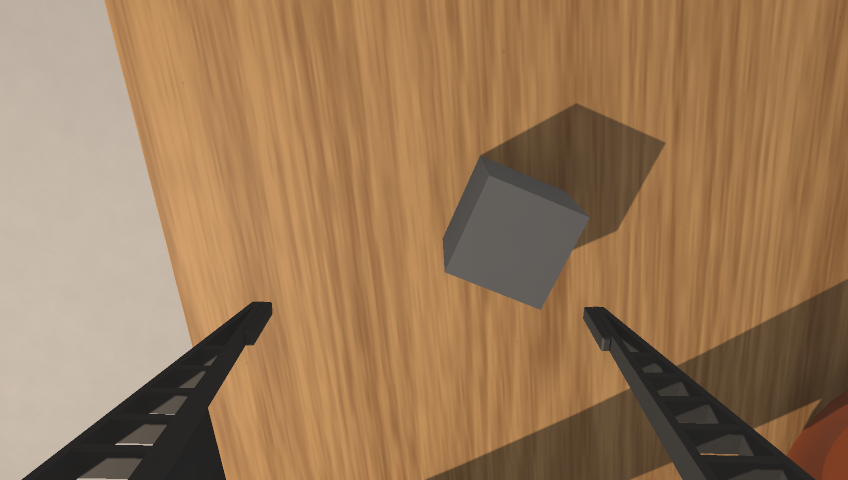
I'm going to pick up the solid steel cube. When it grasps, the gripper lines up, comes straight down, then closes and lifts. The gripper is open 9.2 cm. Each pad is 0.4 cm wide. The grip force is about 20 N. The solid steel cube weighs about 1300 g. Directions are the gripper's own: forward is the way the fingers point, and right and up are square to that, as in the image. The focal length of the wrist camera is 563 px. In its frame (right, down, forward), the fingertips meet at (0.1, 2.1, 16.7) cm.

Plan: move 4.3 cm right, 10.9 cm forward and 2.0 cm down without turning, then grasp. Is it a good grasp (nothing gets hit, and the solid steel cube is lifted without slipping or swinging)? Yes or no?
No

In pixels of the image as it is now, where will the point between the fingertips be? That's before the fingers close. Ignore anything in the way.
(516, 251)

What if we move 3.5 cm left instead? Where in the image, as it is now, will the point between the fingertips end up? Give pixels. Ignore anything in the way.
(308, 308)

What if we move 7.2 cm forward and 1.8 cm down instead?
(428, 274)

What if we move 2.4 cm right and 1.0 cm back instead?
(513, 326)

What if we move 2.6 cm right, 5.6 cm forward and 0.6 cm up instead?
(496, 233)

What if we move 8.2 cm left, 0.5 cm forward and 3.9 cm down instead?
(176, 409)

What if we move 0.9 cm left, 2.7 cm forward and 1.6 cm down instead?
(401, 318)

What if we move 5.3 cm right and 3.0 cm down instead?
(595, 399)
